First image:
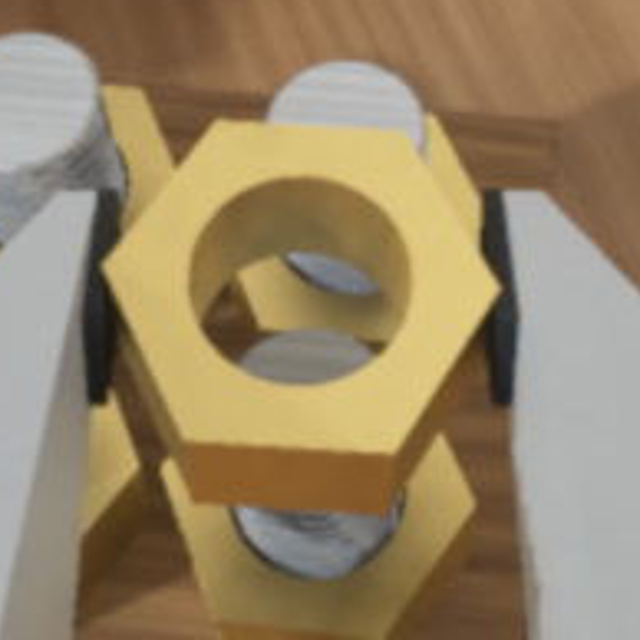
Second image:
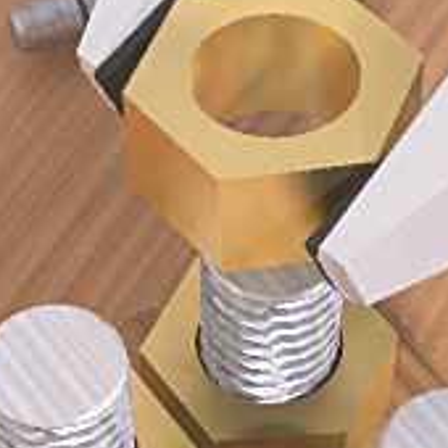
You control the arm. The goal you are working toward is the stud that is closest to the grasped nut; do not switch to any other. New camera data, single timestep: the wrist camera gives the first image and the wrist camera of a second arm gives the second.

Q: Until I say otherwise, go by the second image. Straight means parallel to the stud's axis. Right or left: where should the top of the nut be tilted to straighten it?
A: right
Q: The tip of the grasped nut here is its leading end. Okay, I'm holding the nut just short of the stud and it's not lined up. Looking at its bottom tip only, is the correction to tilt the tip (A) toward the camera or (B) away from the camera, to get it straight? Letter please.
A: B
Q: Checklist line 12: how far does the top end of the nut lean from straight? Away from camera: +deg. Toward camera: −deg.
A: 2°
